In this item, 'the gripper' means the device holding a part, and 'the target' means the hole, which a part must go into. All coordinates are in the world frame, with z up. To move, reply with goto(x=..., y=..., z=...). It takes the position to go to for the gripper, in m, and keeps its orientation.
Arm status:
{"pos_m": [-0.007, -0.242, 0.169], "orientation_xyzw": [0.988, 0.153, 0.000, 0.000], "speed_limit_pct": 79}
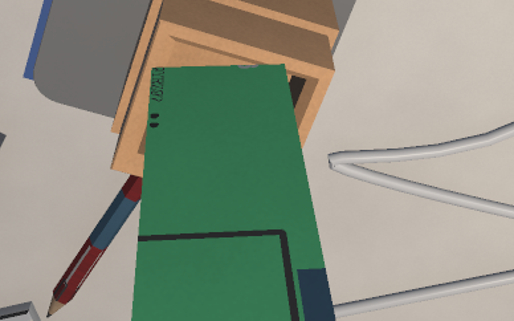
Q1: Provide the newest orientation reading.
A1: [0.988, 0.153, 0.000, 0.000]
